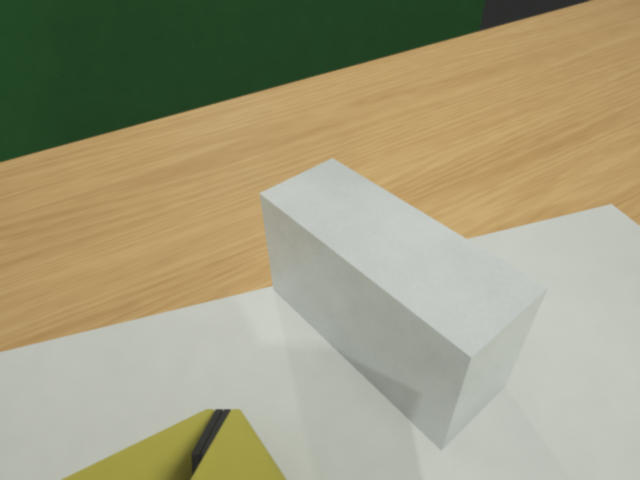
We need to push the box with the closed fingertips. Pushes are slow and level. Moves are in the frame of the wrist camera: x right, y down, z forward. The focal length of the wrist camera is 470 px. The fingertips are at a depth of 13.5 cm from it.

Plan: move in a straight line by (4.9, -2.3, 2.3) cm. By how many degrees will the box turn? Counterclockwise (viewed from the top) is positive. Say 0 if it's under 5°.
20

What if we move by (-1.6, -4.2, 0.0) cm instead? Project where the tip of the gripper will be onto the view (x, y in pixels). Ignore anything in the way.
(168, 280)

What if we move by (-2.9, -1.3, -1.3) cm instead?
(102, 397)
